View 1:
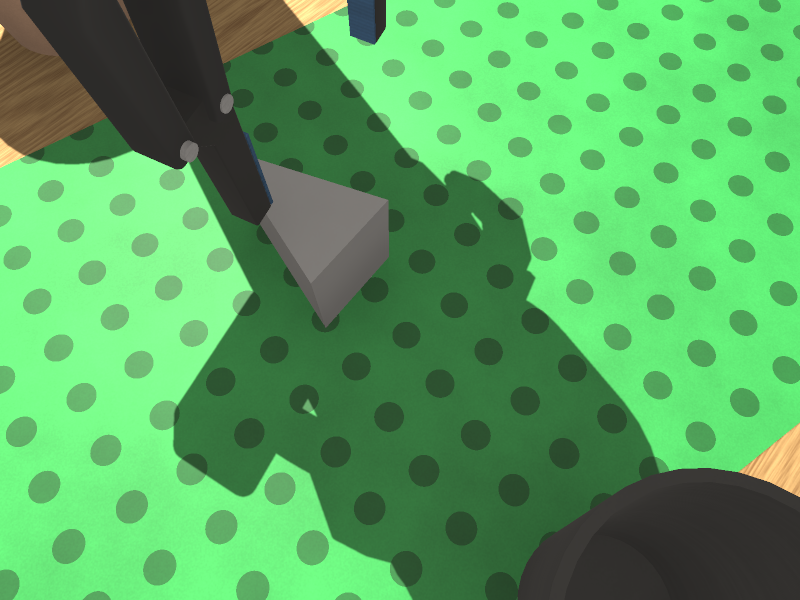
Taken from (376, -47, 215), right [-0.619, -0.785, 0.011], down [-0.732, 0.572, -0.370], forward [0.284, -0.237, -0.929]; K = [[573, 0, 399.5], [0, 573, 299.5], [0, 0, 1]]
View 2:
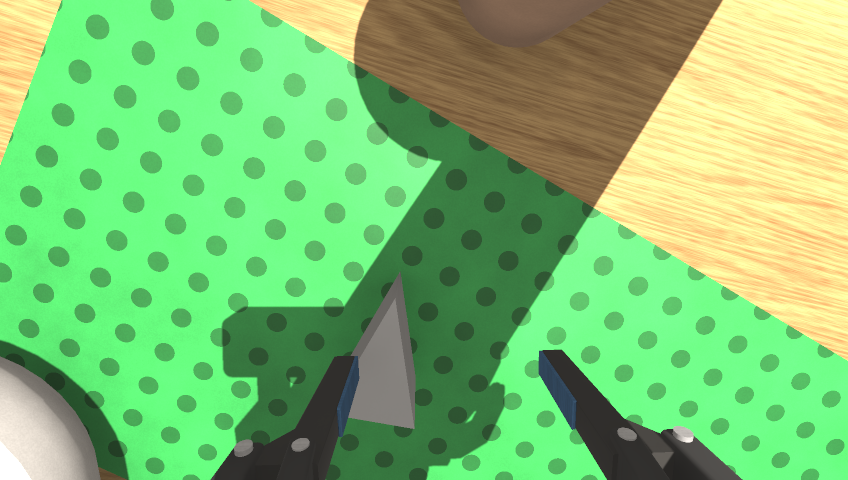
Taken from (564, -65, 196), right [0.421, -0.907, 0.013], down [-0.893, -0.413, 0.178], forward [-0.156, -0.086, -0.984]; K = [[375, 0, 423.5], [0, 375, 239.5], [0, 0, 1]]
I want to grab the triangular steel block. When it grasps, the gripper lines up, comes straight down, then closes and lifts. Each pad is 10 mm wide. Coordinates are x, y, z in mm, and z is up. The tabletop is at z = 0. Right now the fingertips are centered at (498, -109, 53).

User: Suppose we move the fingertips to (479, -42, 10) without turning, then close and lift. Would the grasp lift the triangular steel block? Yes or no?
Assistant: No
